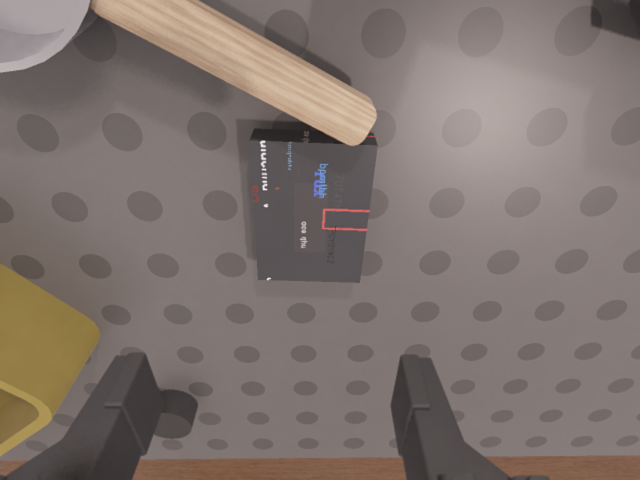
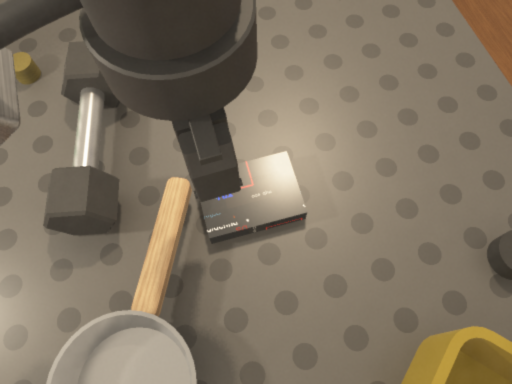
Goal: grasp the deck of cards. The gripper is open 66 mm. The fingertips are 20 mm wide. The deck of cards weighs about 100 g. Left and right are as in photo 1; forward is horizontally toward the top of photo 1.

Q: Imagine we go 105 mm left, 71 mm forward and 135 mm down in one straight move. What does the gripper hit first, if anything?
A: The pan
